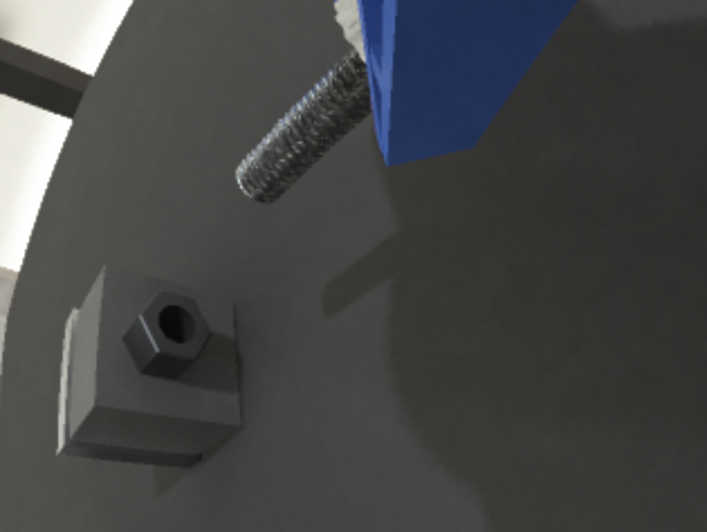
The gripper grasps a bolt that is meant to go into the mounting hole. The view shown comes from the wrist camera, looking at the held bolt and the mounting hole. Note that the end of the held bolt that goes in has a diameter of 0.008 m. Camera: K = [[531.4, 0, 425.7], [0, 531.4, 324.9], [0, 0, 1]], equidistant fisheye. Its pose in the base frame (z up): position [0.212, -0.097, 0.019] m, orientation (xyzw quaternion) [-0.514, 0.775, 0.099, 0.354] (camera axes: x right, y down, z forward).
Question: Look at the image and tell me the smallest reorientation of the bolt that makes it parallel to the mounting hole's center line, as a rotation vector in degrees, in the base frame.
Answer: [0, 0, 2]

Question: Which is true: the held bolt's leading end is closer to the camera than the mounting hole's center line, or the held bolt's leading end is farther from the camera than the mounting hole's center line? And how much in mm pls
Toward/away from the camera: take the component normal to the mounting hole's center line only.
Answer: closer, 3.9 mm

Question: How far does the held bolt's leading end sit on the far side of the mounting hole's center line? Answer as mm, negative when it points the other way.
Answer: -3.9

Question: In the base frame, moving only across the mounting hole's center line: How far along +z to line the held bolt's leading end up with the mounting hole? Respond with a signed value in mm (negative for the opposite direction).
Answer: -7.1

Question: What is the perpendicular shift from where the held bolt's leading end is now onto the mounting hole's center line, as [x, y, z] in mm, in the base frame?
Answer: [0.0, 0.0, -7.1]
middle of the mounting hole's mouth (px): (177, 323)
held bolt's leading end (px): (257, 183)
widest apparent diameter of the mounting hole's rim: 42 px
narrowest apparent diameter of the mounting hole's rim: 33 px
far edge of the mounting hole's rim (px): (187, 311)
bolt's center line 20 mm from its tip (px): (346, 94)
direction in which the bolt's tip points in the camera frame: [-0.73, 0.43, 0.53]
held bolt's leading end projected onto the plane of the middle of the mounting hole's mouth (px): (146, 316)
